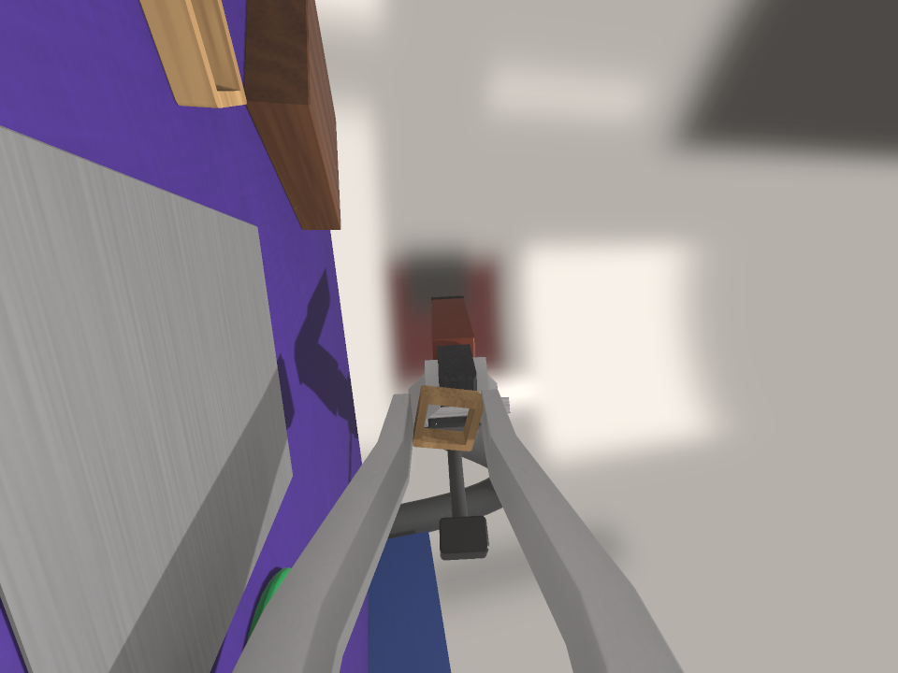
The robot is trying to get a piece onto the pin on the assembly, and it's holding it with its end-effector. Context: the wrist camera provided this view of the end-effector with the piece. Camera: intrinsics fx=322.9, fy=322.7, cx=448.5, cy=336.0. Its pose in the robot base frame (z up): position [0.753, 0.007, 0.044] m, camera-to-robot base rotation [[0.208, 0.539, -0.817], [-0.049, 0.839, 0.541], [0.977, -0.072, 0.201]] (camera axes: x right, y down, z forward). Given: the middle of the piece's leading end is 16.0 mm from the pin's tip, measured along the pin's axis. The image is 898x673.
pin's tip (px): [458, 393]
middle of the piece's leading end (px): [446, 412]
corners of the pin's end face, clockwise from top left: [443, 382], [473, 380], [473, 404], [444, 406]
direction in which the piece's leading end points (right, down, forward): [-0.08, -0.42, 0.90]
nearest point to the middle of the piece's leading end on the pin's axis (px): [461, 415]
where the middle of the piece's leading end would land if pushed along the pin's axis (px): [444, 390]
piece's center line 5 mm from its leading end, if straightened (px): [446, 420]
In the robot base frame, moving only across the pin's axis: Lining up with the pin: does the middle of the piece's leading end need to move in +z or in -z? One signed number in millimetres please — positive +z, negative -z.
+6.5
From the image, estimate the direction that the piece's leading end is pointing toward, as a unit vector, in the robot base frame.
[-0.98, 0.14, 0.13]
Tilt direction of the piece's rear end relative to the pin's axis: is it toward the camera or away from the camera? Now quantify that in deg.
0 degrees
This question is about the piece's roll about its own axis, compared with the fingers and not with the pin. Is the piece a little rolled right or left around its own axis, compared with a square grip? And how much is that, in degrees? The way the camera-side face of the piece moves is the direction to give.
right, 13 degrees
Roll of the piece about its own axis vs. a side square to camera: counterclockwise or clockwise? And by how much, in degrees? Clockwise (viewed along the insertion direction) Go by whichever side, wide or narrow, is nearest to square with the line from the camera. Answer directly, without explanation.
clockwise, 16 degrees
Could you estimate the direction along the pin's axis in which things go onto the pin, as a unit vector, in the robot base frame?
[-0.98, 0.13, 0.16]
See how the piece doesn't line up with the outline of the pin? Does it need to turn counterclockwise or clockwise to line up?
counterclockwise
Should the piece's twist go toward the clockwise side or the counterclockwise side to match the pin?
counterclockwise
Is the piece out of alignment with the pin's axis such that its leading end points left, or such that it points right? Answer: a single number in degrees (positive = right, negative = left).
-2
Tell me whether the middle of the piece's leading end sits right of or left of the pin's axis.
left
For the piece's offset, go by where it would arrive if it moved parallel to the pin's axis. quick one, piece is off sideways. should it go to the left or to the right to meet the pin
to the right
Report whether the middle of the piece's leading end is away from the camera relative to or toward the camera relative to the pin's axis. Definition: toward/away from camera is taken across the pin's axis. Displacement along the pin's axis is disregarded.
toward
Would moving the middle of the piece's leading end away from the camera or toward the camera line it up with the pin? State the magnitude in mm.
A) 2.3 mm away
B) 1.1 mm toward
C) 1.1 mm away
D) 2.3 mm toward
A
